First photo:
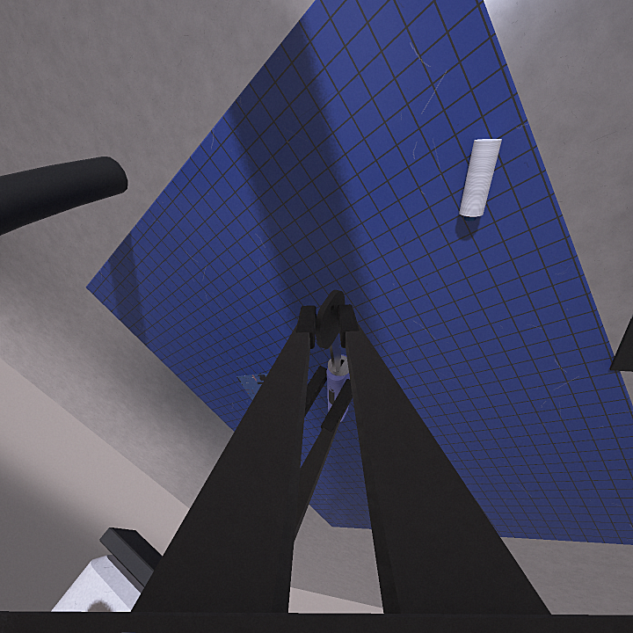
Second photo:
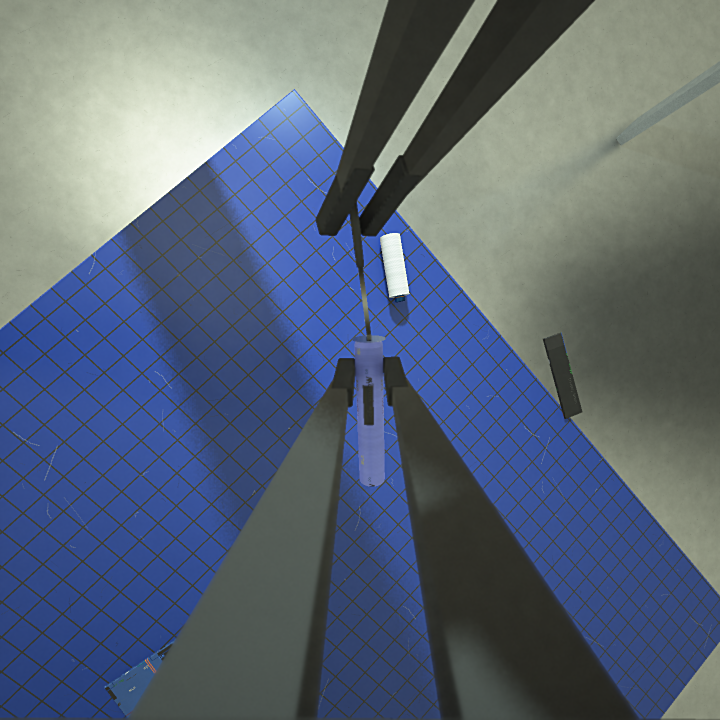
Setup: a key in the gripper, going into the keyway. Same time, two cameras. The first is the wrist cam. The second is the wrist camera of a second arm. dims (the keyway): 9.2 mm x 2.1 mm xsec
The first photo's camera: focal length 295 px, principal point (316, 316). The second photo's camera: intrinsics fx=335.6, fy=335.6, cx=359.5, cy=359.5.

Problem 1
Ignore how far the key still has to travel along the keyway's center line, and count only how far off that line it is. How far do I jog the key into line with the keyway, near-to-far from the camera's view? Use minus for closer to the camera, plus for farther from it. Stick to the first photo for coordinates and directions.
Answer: +2.4 mm

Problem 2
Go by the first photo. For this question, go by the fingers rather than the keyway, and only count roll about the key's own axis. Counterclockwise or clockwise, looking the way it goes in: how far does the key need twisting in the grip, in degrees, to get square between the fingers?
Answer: counterclockwise, 28 degrees

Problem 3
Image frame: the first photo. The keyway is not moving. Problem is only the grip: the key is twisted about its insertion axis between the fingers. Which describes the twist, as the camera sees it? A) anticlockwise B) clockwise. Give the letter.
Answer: B

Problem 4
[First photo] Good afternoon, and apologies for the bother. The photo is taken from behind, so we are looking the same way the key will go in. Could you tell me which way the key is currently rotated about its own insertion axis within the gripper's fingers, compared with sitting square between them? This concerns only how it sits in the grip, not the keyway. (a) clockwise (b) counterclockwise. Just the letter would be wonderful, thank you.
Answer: a

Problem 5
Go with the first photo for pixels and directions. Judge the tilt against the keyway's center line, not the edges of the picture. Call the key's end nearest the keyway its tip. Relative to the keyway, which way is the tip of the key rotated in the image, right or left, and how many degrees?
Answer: Right, 5 degrees

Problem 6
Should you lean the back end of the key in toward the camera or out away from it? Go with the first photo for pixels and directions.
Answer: toward

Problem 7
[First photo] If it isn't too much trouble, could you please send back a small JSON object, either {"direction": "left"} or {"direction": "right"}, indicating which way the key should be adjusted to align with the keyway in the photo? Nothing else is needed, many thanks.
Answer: {"direction": "right"}

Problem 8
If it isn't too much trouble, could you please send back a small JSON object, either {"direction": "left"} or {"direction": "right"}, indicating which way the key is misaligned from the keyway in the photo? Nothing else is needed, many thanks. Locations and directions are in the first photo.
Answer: {"direction": "left"}

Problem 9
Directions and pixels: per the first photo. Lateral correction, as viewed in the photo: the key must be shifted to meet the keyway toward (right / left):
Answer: Right
